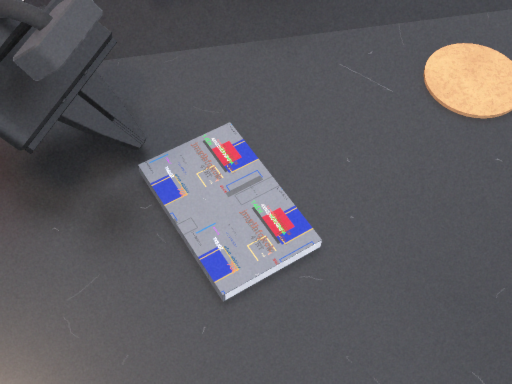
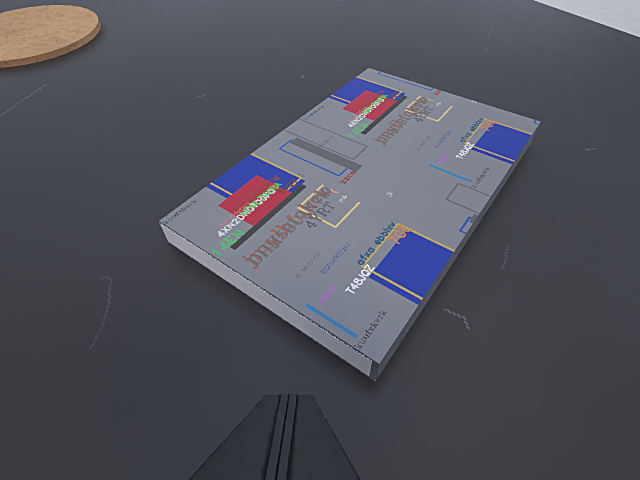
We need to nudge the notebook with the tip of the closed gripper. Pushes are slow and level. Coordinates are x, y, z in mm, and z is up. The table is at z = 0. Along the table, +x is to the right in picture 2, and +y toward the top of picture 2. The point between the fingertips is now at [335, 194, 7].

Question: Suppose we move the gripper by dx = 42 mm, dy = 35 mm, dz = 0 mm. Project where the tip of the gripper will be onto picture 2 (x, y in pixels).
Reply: [428, 290]

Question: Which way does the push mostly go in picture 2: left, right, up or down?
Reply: right

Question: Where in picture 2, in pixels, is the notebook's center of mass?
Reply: [370, 177]

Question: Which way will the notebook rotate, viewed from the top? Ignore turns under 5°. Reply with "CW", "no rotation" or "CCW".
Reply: CCW

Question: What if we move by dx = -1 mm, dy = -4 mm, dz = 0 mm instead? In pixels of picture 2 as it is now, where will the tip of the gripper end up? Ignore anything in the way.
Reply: [283, 419]

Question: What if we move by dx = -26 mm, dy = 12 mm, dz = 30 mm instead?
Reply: [164, 304]

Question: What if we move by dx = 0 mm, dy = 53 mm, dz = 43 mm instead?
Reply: [288, 148]
